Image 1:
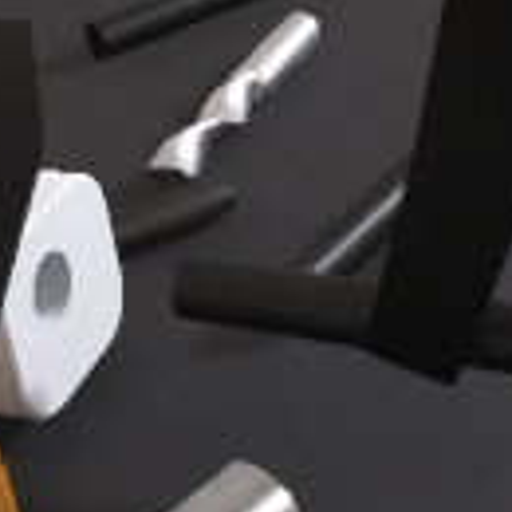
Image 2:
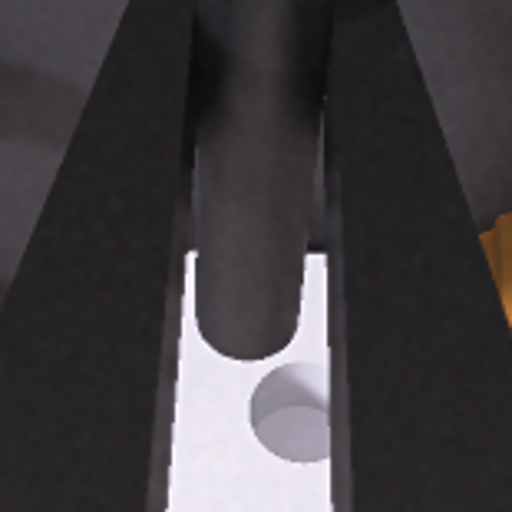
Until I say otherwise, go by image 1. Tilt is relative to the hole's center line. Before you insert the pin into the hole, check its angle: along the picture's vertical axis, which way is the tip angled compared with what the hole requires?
Up
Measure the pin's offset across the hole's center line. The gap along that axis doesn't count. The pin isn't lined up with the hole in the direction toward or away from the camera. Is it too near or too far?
Too far
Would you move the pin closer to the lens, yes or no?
Yes
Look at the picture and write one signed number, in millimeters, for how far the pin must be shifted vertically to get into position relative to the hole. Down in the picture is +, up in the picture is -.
+2.9 mm
